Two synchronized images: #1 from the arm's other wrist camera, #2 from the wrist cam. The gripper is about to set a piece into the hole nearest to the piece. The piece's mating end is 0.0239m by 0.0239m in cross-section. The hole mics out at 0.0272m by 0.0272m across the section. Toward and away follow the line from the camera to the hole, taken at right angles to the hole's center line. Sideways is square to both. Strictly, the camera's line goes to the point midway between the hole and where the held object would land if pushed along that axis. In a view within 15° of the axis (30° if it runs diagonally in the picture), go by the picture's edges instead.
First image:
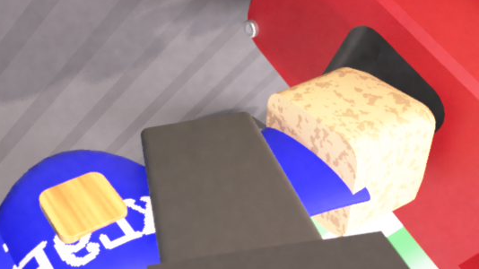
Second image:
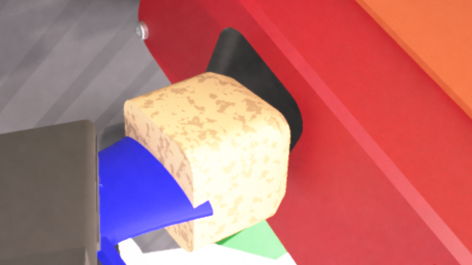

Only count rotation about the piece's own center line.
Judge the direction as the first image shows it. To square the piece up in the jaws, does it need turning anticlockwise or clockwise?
anticlockwise
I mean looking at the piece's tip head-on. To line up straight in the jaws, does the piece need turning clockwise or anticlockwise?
clockwise
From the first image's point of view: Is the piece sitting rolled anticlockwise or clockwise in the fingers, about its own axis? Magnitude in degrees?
clockwise, 13.5 degrees
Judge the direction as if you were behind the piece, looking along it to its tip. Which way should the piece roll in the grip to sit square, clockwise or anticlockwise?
anticlockwise
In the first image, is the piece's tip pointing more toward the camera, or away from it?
away
